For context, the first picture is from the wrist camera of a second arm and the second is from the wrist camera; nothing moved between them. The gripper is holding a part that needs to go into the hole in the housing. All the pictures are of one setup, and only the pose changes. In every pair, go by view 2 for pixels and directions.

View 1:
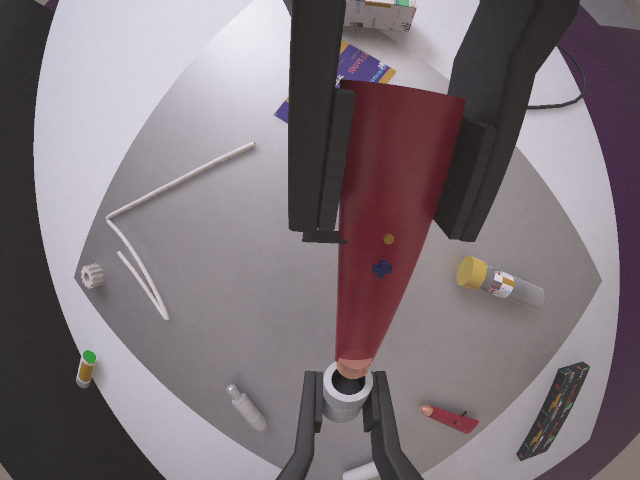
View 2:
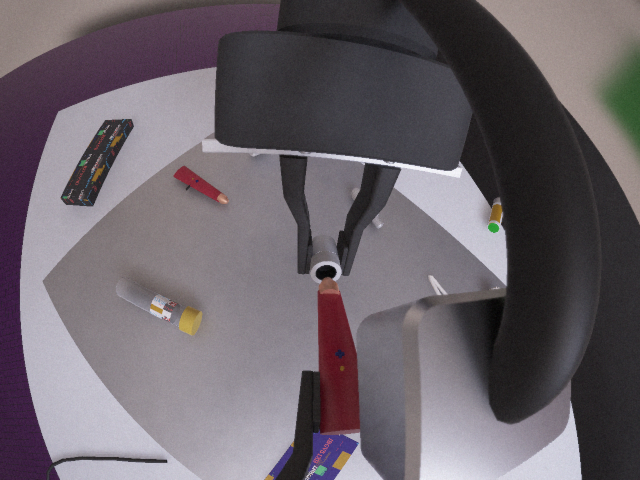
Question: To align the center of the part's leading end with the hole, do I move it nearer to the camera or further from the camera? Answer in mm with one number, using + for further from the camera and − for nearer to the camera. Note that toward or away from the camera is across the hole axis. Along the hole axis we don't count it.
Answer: 0.1
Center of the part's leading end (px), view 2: x=327, y=280
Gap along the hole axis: 5.9 mm

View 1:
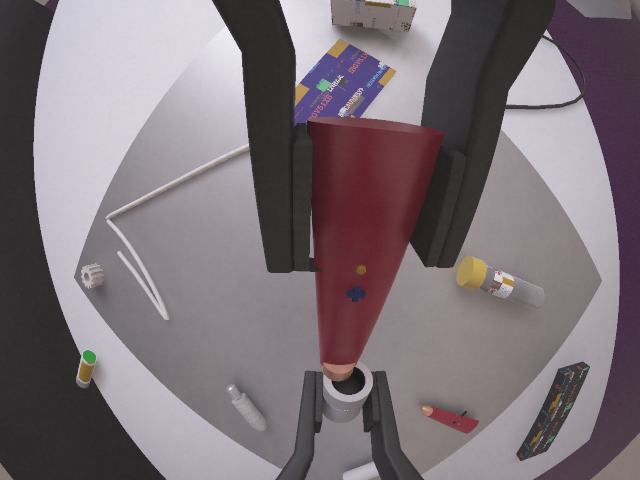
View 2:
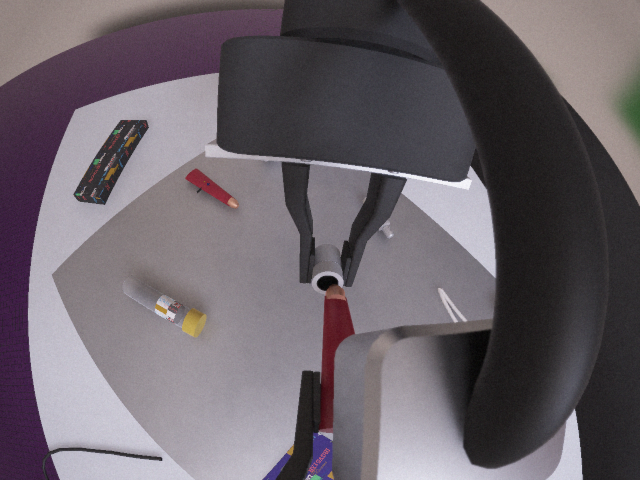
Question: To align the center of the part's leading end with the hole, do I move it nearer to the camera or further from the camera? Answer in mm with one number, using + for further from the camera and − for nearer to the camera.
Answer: -3.0
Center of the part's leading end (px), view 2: x=334, y=287
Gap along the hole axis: 0.3 mm

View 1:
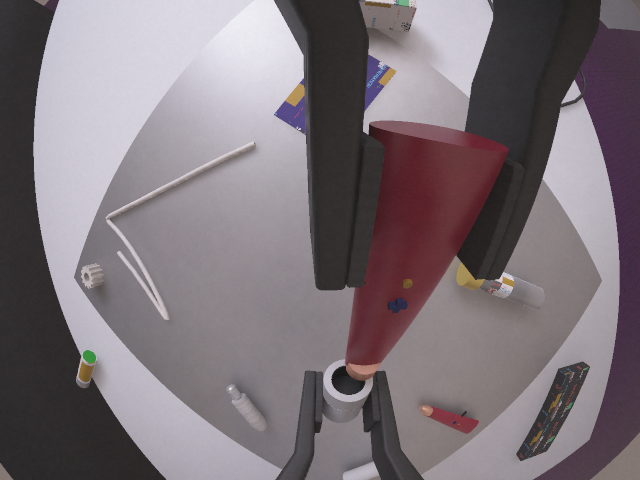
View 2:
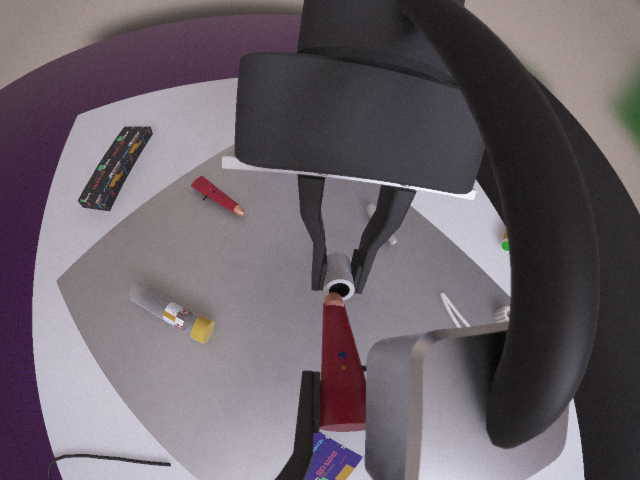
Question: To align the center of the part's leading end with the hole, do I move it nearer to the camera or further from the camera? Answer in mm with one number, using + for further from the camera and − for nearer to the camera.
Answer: -1.6
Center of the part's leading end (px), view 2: x=332, y=295
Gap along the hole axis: 1.8 mm

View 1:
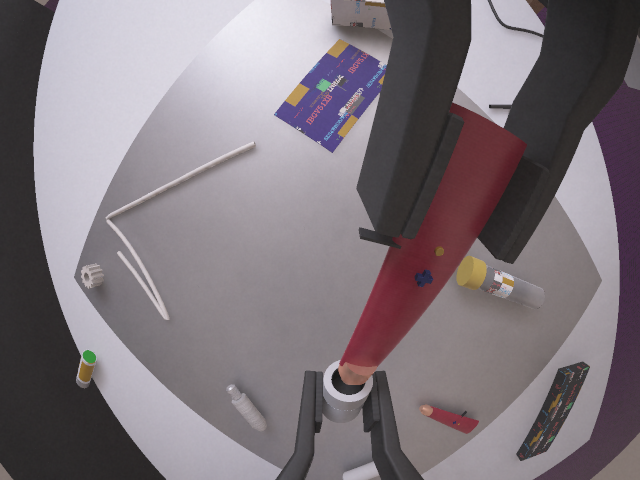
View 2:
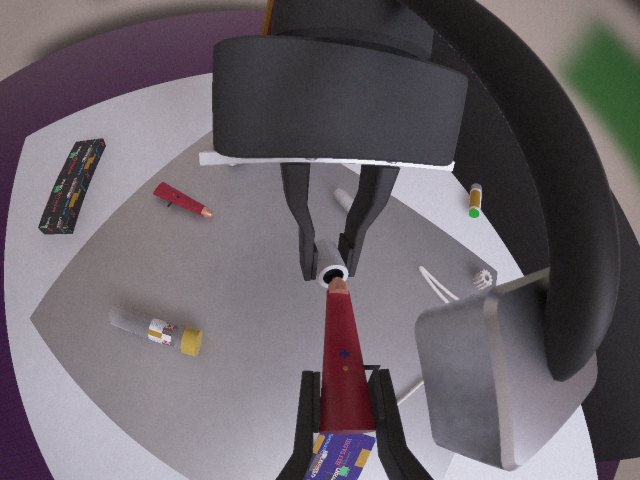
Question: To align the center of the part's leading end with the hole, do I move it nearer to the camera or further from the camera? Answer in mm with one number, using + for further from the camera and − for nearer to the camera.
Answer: 1.5
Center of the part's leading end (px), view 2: x=337, y=280
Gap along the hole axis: 4.9 mm

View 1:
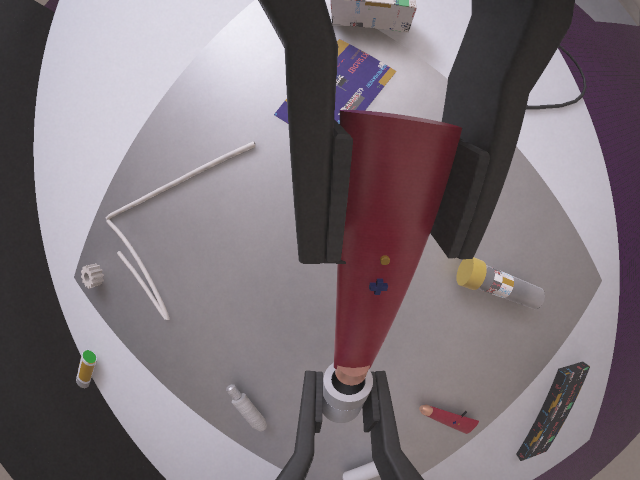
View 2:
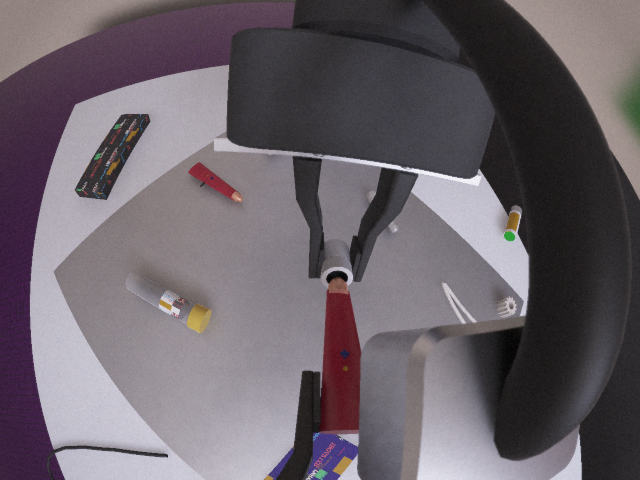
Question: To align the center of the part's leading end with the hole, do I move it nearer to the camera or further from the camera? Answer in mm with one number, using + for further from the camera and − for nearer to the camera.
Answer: 0.0
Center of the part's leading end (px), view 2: x=337, y=280
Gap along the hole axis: 1.3 mm
